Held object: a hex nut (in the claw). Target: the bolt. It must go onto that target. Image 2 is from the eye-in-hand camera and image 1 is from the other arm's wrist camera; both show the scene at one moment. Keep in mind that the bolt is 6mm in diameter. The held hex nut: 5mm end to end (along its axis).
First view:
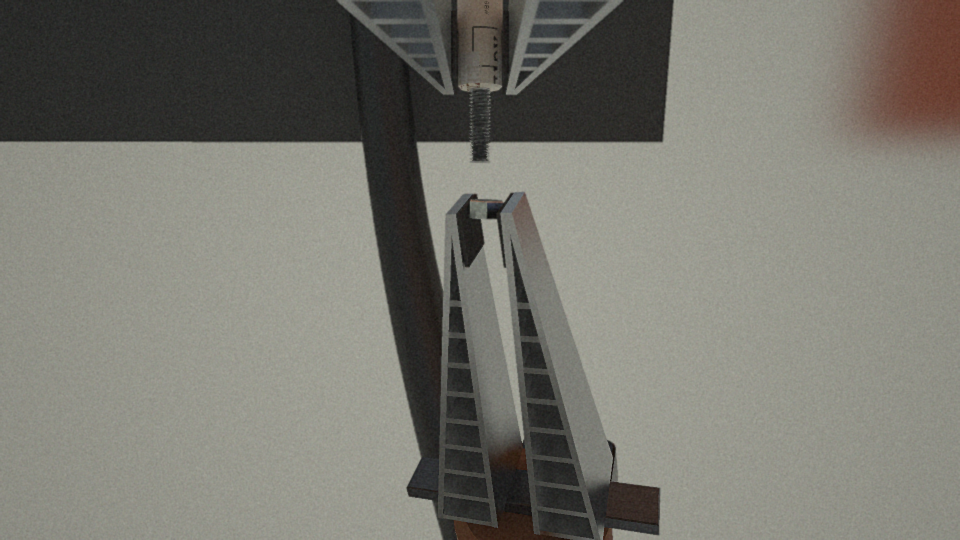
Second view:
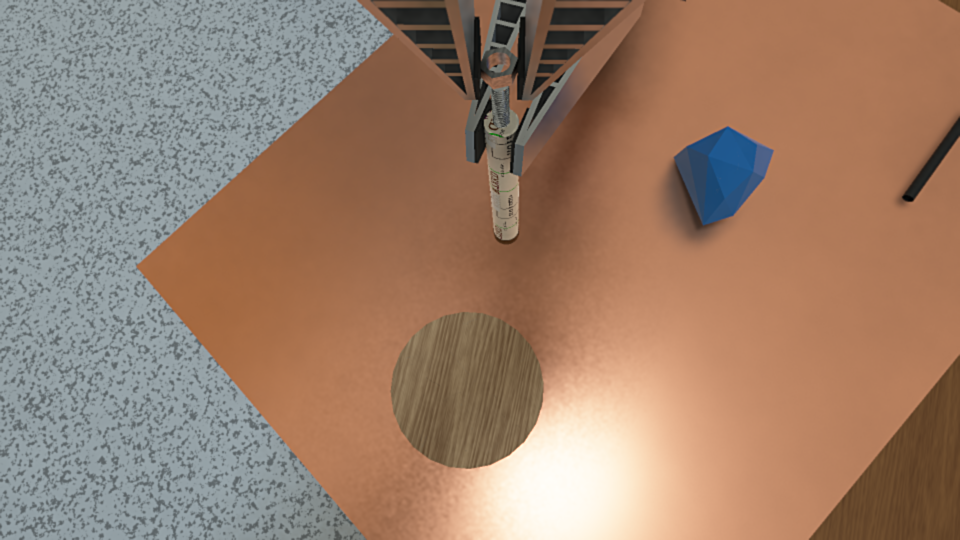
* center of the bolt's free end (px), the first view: [480, 162]
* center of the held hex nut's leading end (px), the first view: [486, 200]
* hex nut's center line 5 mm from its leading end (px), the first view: [486, 217]
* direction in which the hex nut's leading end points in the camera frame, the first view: [0.04, -0.98, -0.20]
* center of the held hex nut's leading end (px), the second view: [499, 74]
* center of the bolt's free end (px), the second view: [499, 83]
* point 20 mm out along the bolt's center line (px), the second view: [497, 35]
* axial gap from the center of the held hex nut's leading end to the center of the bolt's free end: 10 mm
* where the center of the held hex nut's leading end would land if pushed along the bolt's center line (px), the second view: [500, 97]
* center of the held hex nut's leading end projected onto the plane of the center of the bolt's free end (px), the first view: [487, 163]
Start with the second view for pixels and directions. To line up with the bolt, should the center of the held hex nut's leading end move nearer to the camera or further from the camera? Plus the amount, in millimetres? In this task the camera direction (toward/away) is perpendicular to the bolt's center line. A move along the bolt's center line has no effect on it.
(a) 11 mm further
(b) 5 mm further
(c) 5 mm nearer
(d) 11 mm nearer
b
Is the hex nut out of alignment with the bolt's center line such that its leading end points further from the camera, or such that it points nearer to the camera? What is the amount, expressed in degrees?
further, 1.2°
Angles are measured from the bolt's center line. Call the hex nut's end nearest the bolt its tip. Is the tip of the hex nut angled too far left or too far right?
Too far right
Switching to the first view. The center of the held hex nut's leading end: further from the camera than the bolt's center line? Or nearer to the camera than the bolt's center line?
further
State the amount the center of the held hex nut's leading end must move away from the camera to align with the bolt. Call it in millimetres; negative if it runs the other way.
-5
